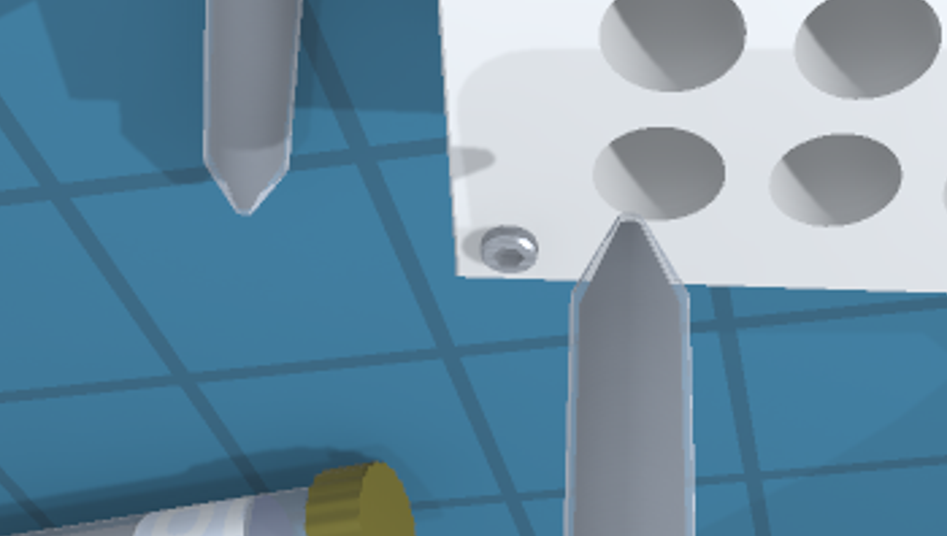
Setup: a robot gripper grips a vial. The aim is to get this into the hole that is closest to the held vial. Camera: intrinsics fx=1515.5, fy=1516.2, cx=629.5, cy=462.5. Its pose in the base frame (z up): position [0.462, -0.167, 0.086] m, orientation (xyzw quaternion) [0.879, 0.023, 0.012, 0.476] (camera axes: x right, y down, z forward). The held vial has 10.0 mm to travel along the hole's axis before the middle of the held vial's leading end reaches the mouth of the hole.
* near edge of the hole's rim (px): (659,126)
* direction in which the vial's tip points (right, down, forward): [0.00, -0.84, 0.55]

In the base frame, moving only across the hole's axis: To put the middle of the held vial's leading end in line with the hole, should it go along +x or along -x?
+x

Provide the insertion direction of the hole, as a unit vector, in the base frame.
[0.00, 0.00, -1.00]
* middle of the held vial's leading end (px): (629,221)
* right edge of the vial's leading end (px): (644,221)
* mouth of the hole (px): (659,175)
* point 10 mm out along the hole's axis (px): (660,256)

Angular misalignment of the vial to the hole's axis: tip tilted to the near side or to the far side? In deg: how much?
0°

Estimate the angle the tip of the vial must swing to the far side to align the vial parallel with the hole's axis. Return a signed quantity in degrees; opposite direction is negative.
0
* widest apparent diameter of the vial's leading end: 29 px
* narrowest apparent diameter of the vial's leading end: 19 px
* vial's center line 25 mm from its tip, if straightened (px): (629,459)

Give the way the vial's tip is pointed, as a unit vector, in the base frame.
[0.00, 0.00, -1.00]

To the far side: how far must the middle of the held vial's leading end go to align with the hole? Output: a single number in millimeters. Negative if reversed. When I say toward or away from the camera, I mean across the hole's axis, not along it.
+5

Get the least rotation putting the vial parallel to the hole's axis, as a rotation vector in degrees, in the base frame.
[0, 0, 0]
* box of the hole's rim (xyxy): [593, 127, 725, 220]
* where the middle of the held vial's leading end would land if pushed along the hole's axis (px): (629,139)

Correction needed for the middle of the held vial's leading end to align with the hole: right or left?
right

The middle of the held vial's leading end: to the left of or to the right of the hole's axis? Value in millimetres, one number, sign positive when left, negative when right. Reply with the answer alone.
+3
